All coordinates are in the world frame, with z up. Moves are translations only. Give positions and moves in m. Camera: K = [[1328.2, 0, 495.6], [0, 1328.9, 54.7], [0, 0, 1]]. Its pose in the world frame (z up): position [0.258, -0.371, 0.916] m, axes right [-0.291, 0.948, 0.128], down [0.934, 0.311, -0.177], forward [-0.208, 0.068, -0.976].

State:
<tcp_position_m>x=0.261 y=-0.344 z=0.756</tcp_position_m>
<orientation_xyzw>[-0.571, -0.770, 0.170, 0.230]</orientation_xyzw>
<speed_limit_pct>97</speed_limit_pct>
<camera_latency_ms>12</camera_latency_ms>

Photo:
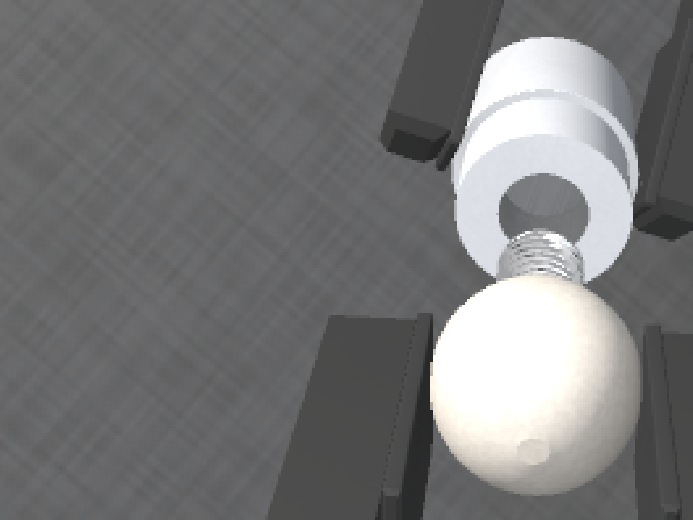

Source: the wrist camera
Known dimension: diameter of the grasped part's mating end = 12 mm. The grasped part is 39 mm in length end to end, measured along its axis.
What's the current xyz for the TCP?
x=0.261 y=-0.344 z=0.756
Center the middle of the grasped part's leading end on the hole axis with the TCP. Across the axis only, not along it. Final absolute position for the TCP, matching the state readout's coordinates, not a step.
x=0.261 y=-0.344 z=0.756
